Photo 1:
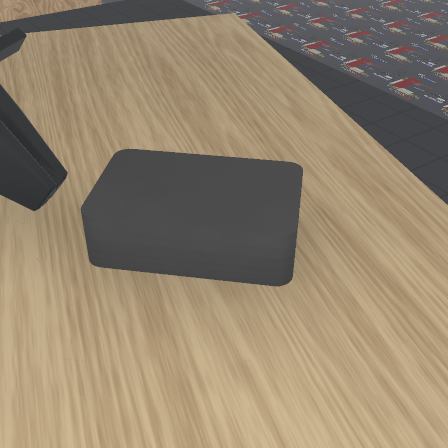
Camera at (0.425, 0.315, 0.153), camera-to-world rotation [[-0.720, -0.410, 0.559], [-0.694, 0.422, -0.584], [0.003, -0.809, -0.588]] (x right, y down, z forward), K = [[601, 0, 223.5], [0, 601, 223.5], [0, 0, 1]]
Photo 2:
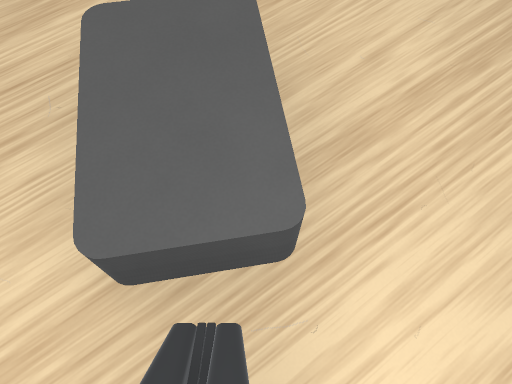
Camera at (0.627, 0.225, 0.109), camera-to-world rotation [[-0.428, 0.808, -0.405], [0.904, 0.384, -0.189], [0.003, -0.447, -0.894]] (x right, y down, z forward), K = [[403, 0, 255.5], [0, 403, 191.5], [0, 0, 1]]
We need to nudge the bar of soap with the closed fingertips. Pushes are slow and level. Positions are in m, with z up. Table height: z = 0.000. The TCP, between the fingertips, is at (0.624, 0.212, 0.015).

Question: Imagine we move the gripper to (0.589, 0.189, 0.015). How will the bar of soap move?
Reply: It slides along with almost no turn.

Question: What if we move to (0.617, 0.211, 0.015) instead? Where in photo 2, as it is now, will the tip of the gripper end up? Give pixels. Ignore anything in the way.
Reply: (219, 320)

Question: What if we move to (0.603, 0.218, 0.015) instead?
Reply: (271, 277)

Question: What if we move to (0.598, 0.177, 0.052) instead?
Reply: (82, 102)

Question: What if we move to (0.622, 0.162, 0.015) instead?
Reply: (30, 248)
